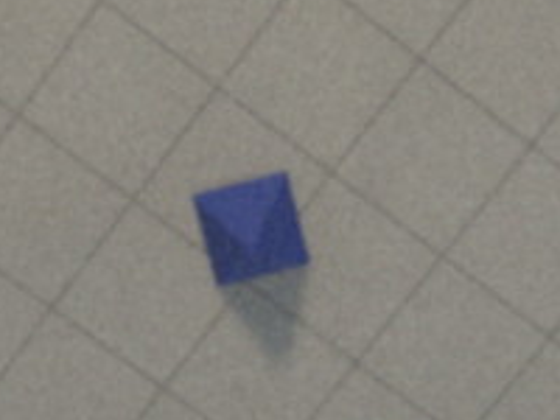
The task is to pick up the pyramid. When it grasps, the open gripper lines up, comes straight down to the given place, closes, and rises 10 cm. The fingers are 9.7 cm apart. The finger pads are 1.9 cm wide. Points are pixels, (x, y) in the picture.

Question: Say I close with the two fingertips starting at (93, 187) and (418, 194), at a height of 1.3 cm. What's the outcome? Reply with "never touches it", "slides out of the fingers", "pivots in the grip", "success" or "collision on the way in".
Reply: slides out of the fingers
